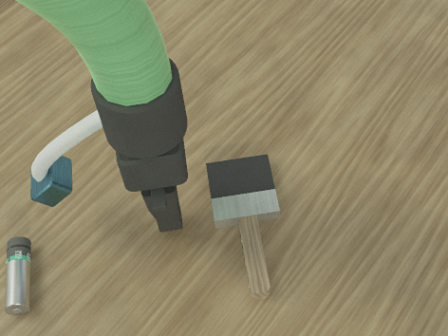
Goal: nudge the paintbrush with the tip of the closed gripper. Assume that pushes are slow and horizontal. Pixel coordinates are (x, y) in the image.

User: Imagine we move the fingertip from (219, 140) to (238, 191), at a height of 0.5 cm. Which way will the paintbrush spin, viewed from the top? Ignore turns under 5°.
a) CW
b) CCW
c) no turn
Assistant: c

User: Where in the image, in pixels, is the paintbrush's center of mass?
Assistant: (245, 209)
